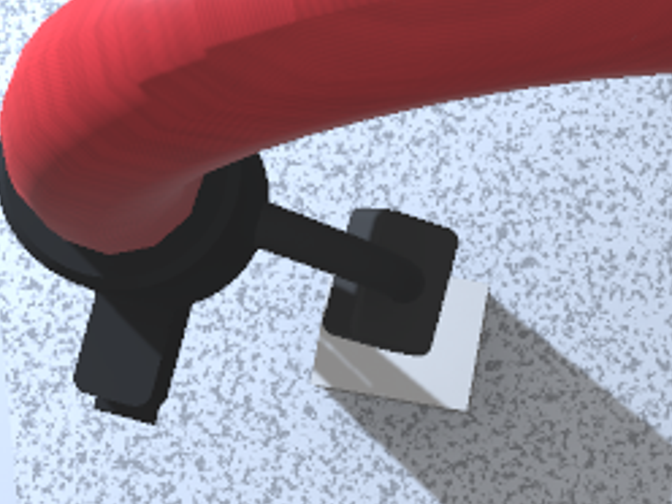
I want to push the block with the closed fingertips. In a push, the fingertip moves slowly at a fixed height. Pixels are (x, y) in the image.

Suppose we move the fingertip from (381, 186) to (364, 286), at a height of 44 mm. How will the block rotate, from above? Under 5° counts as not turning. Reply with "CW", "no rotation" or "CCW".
CCW
